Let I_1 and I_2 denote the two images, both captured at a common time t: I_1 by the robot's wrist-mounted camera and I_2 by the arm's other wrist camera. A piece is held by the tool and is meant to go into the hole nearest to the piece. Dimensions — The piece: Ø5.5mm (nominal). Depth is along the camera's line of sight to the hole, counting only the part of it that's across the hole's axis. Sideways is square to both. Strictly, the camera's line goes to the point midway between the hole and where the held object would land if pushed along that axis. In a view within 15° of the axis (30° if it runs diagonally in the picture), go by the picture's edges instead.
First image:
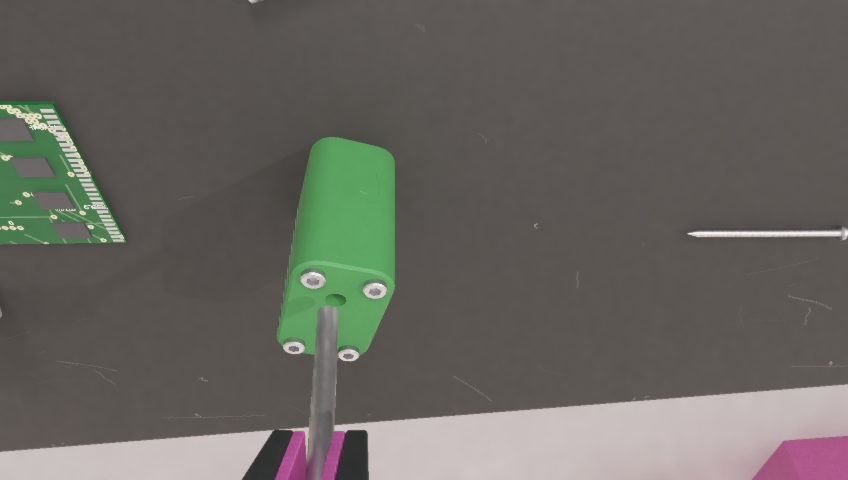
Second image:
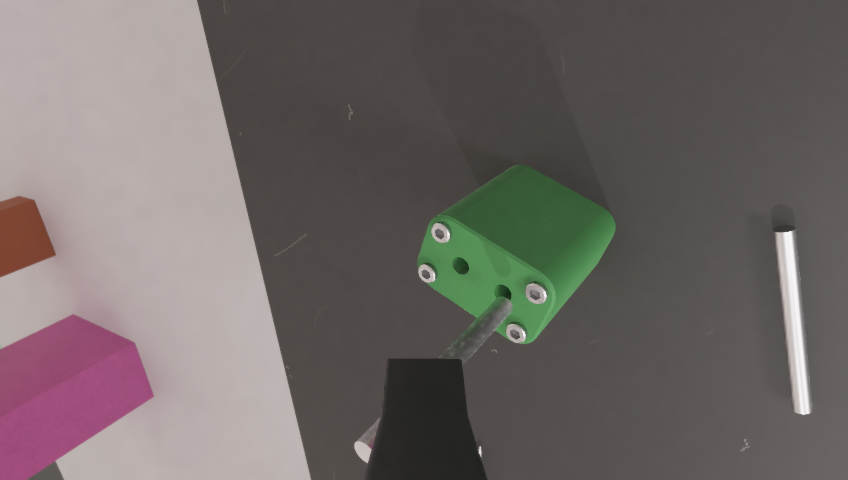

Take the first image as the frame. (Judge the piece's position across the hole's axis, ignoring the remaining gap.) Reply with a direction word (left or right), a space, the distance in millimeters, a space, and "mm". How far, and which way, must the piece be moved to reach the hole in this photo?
right 1.6 mm

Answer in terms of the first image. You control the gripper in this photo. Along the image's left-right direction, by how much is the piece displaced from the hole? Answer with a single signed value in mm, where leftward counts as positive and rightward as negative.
+1.6 mm

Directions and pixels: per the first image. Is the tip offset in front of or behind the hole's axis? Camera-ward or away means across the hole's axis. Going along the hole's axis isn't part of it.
In front

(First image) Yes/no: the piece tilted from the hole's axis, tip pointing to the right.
No

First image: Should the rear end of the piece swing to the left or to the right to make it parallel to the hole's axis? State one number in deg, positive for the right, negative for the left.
-1.8

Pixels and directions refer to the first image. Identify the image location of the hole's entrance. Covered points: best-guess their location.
(335, 300)

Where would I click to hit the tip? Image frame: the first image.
(328, 312)

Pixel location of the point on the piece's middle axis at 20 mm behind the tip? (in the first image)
(324, 383)

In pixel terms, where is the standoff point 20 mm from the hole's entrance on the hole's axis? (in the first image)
(329, 366)

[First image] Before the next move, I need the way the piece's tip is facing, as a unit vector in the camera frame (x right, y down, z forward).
[-0.06, -0.74, 0.67]

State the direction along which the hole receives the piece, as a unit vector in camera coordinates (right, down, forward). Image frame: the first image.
[-0.03, -0.74, 0.68]

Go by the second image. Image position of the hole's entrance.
(502, 293)

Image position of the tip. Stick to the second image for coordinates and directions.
(503, 305)

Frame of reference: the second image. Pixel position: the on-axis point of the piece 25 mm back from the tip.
(455, 356)

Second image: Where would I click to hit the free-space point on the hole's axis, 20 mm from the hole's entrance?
(466, 328)

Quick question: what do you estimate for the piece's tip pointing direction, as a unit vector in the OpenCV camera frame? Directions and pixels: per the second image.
[0.56, -0.42, 0.71]

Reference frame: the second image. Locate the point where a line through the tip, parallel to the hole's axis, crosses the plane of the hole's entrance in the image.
(514, 294)

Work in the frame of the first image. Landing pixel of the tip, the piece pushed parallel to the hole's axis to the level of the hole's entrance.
(330, 291)
